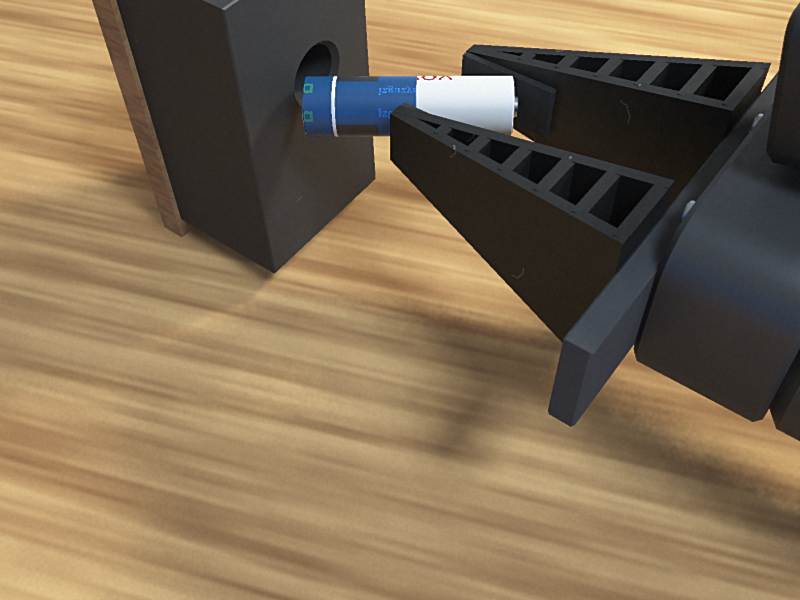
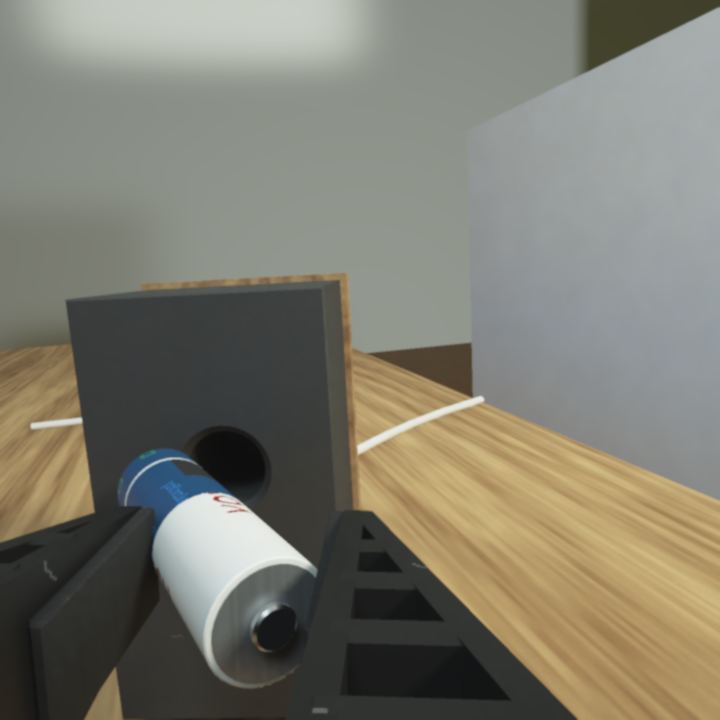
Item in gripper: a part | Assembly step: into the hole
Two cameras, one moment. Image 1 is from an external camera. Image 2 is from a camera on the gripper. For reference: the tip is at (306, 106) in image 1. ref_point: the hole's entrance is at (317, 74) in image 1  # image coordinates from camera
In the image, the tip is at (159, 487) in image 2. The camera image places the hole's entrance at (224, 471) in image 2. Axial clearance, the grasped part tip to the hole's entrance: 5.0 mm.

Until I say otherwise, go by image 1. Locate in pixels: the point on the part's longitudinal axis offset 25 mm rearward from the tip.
(408, 106)
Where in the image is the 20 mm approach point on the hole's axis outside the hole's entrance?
(380, 104)
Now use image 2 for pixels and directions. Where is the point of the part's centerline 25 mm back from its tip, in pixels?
(201, 538)
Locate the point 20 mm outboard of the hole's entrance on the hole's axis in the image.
(188, 518)
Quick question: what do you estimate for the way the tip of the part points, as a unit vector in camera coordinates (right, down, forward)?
[-0.53, -0.10, 0.84]
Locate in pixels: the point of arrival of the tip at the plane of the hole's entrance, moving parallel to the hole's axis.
(170, 477)
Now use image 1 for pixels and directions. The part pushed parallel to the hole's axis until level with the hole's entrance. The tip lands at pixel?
(290, 98)
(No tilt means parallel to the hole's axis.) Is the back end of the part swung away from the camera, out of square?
Yes
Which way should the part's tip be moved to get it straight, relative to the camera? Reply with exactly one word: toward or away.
away
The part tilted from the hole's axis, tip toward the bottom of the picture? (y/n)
yes
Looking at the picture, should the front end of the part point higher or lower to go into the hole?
higher
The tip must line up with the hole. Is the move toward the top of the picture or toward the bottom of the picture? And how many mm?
8.2 mm up
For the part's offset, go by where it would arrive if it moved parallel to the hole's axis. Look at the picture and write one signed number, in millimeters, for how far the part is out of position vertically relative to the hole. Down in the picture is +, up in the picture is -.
+8.2 mm
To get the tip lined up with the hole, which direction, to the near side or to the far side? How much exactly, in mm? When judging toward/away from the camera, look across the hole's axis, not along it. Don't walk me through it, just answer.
6.5 mm to the far side
